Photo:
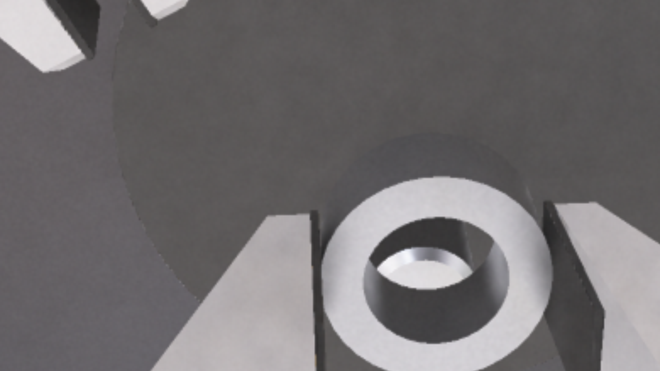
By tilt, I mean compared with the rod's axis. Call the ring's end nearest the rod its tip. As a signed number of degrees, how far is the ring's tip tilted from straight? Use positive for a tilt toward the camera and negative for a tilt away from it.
+2°
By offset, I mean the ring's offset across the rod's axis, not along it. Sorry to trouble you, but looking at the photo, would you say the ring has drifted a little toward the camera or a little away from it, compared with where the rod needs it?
toward
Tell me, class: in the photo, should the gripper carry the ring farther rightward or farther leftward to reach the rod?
It should carry it farther leftward.
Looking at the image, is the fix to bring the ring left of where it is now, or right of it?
The fix is to bring it left.
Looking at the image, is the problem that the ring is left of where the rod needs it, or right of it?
It's right of it.
